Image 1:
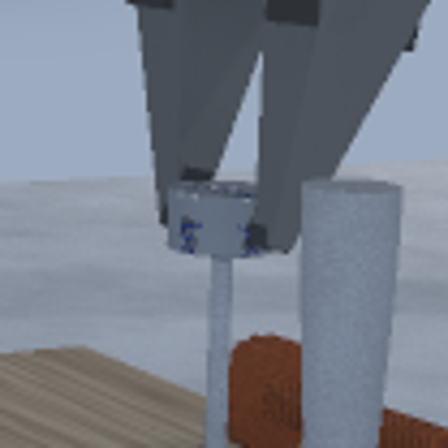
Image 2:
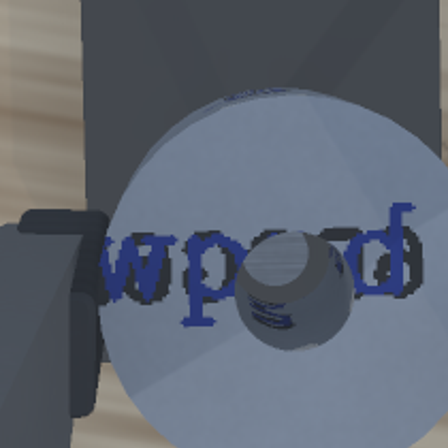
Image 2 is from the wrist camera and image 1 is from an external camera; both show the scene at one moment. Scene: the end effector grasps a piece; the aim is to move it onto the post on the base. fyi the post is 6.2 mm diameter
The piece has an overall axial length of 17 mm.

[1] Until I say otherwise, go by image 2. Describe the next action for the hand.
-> It's lined up and straight, so push it straight on.
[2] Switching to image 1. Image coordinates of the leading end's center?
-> [220, 247]
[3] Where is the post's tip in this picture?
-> [222, 258]
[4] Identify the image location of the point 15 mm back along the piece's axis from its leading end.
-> [223, 194]
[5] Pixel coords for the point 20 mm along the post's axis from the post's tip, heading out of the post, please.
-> [224, 186]
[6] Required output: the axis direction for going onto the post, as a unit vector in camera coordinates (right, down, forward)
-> [-0.03, 0.98, 0.21]
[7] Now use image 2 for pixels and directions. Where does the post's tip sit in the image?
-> [275, 252]
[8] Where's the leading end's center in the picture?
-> [279, 253]
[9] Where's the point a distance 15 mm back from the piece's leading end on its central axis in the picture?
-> [293, 287]
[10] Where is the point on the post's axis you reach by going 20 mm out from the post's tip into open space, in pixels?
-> [295, 299]
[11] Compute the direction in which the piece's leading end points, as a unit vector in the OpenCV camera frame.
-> [-0.02, -0.04, 1.00]
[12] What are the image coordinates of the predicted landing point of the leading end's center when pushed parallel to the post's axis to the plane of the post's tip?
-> [276, 248]
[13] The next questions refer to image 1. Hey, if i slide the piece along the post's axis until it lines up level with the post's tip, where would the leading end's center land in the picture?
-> [220, 258]
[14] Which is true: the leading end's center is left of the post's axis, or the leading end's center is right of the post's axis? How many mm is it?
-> 0 mm
